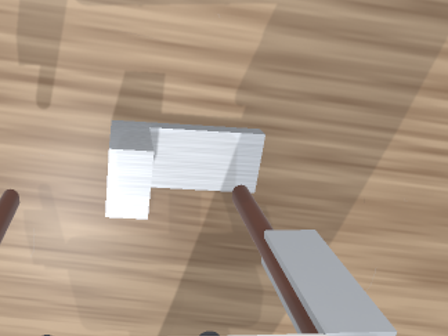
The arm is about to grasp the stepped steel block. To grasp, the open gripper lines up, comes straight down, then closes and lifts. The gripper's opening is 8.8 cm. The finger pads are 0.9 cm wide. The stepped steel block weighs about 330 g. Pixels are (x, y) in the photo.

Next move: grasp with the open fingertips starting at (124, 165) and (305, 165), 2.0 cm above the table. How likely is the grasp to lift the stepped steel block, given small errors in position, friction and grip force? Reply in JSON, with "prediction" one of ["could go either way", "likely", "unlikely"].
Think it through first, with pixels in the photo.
Way in: a finger hits the stepped steel block at (118, 179).
Answer: {"prediction": "unlikely"}
